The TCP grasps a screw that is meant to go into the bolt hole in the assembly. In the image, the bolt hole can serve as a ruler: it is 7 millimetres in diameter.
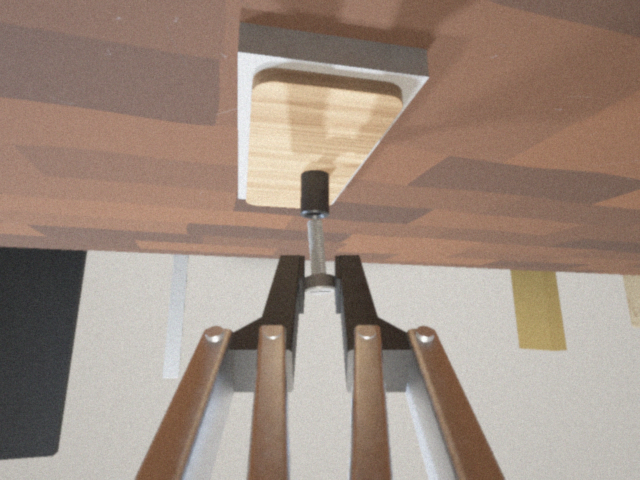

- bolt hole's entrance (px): x=314, y=215
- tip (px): x=314, y=221
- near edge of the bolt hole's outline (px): x=314, y=213
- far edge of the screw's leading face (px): x=314, y=224
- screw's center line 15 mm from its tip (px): x=317, y=258
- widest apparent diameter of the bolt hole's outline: 18 px
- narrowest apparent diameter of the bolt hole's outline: 5 px
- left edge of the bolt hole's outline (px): x=305, y=215
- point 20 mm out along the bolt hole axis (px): x=314, y=265
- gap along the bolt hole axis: 2.7 mm
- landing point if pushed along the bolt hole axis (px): x=314, y=215
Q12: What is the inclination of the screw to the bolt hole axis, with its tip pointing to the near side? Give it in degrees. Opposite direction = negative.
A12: -8
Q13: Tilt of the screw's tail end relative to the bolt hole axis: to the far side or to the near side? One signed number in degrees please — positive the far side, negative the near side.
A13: -8
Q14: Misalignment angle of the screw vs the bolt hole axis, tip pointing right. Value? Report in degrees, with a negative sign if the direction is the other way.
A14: -4
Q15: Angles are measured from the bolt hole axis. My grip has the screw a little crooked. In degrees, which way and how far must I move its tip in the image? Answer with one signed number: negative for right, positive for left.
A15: -4°
